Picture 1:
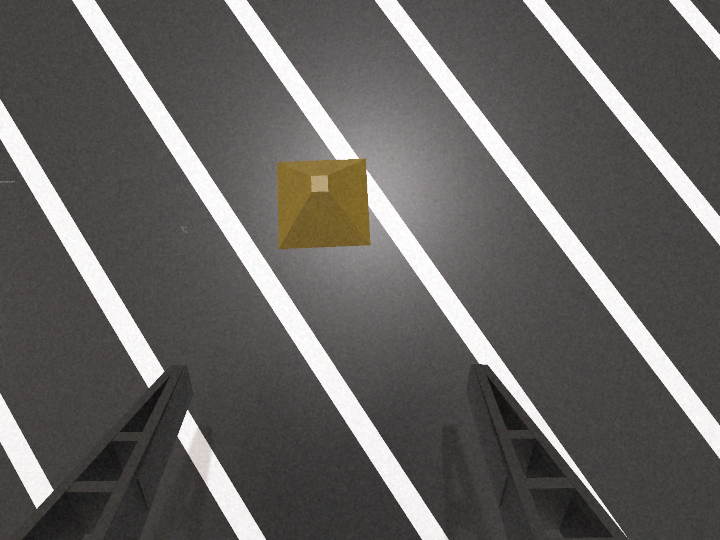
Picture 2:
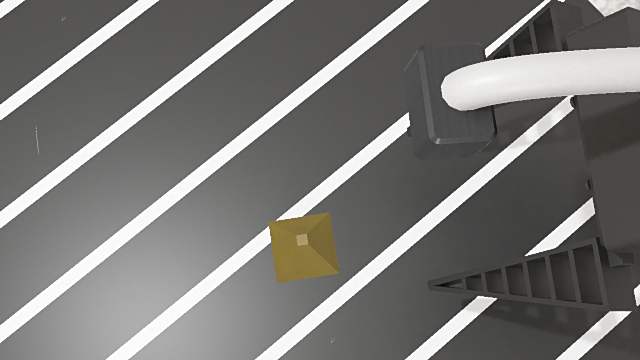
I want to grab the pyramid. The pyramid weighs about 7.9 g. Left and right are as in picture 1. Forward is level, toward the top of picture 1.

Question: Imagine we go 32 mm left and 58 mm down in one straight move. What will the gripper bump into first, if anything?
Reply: The table
